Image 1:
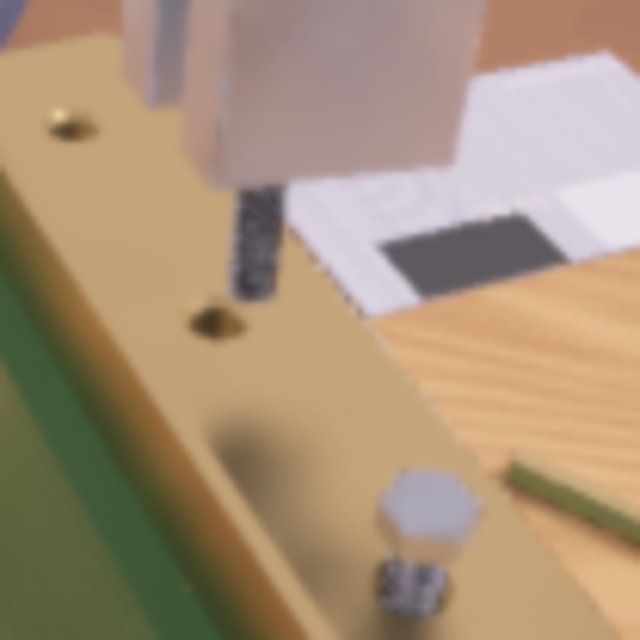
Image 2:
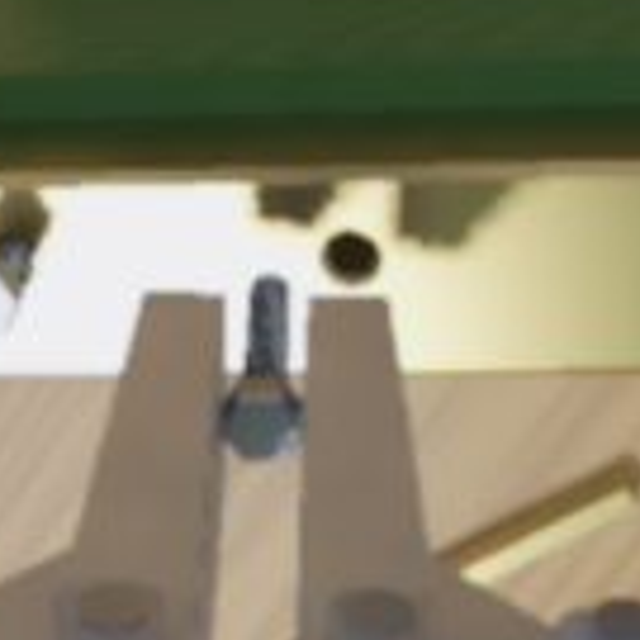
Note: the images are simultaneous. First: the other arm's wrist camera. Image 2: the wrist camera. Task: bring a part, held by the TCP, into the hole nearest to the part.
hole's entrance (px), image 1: (216, 317)
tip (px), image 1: (251, 292)
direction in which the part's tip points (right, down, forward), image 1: [-0.06, 0.79, 0.60]
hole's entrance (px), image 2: (350, 258)
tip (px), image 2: (270, 290)
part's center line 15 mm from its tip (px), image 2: (265, 380)
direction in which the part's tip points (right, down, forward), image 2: [0.04, -0.46, 0.89]
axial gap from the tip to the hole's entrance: 7.4 mm
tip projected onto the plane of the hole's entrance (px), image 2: (281, 254)
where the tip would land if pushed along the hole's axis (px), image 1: (244, 364)
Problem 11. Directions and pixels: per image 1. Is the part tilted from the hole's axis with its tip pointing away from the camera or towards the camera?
towards
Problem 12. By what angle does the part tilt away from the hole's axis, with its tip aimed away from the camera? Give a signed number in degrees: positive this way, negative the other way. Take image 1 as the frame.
-7
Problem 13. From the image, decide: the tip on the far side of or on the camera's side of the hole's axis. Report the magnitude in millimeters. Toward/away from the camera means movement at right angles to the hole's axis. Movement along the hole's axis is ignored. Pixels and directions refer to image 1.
5.7 mm to the camera's side
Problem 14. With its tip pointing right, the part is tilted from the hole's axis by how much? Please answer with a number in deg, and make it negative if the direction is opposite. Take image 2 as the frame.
-7
